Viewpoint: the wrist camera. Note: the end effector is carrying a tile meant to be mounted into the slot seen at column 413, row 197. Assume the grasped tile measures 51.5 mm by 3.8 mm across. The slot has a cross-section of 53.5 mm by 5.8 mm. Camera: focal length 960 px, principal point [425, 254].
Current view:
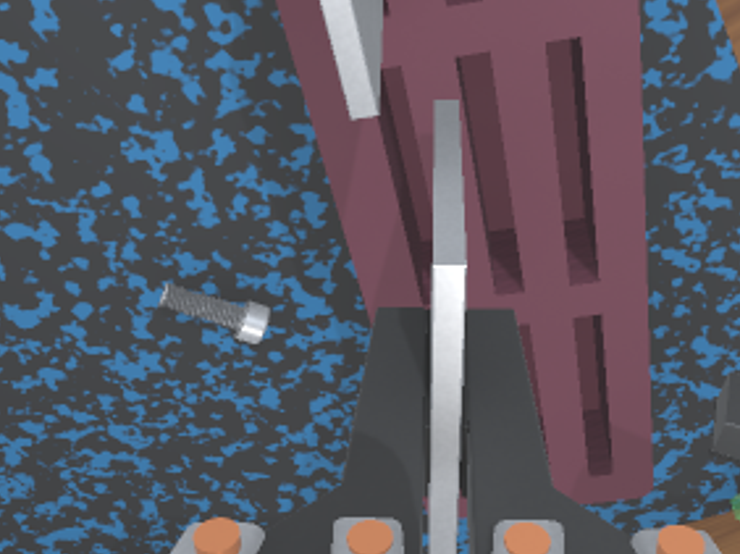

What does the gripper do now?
Swing the tile's rear end 10° away from the viewer, pivoting on its leading end. Roll it 10° anticlockwise, as seen from its rear end. Move the tile 0.52 cm to the left. Then slide it straight in.
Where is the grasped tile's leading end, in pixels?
[443, 241]
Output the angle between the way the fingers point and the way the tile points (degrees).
0°
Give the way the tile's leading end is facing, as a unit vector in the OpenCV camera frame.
[0.01, -0.51, 0.86]
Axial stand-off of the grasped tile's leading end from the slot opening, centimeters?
1.29 cm
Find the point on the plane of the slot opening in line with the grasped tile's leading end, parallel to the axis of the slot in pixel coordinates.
[441, 196]
